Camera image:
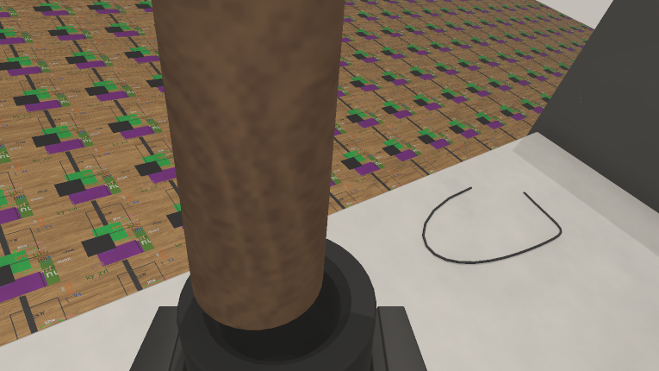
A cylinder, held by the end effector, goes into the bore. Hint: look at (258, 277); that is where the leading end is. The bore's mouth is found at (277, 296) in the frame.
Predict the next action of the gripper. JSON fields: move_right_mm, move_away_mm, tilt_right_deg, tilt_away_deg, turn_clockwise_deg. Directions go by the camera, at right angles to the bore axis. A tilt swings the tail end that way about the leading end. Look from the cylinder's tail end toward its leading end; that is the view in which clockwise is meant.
{"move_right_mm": 3.1, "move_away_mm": -0.8, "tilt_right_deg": -2, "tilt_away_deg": 1, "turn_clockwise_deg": 0}

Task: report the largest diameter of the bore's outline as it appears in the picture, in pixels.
129 px

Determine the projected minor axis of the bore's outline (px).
104 px

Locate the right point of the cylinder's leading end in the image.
(314, 273)

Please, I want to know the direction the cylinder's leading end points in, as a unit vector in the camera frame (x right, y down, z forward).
[-0.04, 0.84, 0.54]

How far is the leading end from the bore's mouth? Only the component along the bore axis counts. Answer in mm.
4 mm

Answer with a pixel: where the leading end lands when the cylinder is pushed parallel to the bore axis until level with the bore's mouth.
(259, 294)

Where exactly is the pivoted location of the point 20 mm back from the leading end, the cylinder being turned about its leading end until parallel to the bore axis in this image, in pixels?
(251, 185)
